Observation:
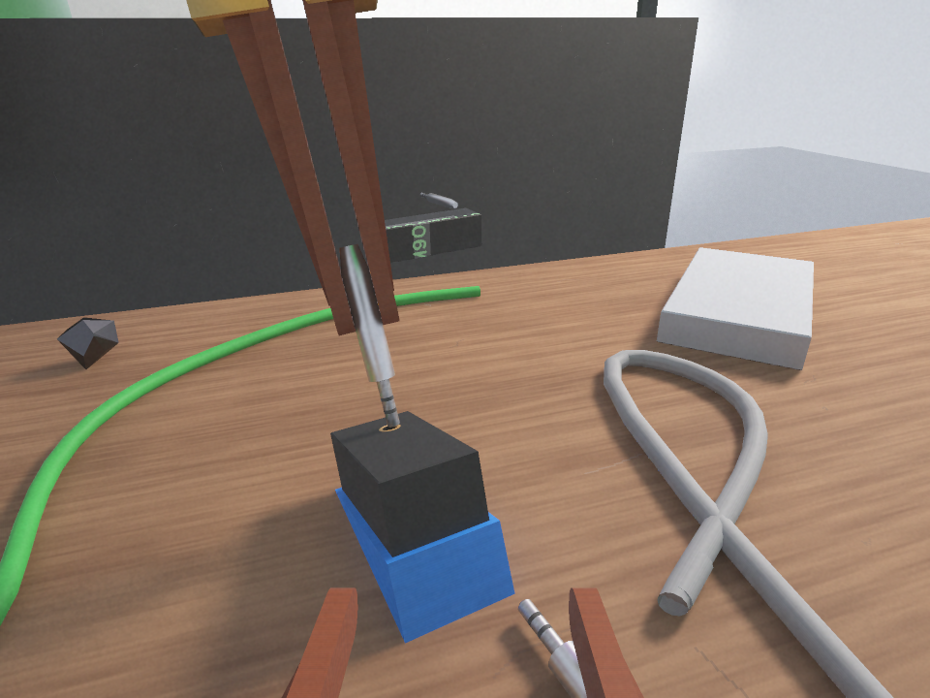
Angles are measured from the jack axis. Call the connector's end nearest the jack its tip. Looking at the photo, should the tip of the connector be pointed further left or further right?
It should be pointed further left.
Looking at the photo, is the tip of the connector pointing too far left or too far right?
It's pointing too far right.
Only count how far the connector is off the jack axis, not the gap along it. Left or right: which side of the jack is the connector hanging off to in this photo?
right
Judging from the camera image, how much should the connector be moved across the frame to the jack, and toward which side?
1 mm toward the left
